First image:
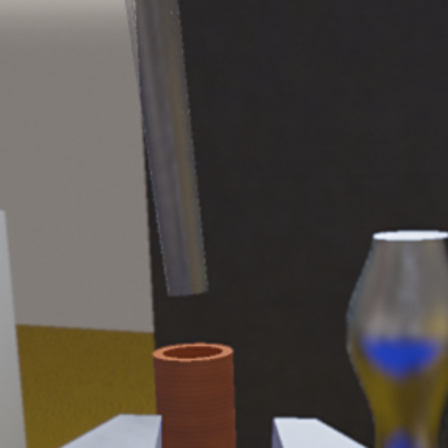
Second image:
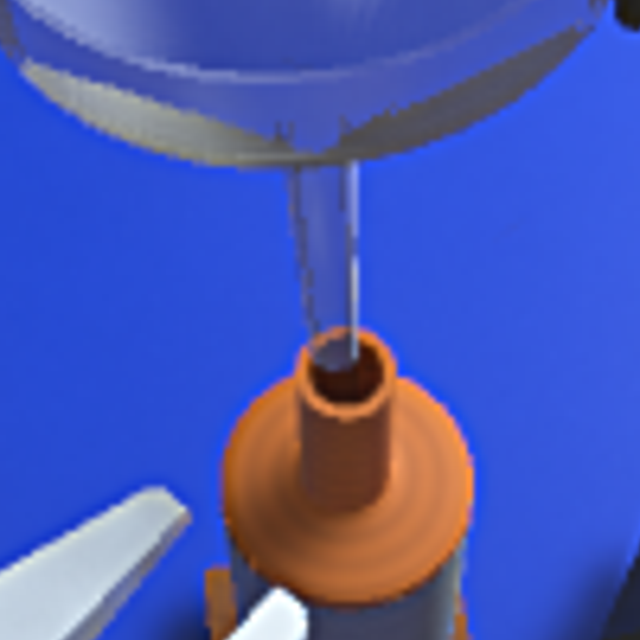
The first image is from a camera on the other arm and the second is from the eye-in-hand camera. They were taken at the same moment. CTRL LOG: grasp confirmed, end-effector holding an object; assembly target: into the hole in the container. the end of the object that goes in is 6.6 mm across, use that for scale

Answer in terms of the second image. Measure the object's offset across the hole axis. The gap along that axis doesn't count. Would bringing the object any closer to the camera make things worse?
Yes
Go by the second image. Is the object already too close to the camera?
Yes
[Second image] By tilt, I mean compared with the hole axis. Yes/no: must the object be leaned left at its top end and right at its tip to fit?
no
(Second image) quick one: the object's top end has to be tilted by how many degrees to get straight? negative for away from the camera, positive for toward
+4.5°
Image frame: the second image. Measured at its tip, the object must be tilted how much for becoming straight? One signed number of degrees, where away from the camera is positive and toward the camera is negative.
+4.5°
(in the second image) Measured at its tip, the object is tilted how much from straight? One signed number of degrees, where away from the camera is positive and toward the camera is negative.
-4.5°
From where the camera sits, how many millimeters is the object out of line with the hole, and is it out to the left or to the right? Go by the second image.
1 mm, to the left
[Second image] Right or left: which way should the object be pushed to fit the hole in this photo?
It should be pushed to the right.
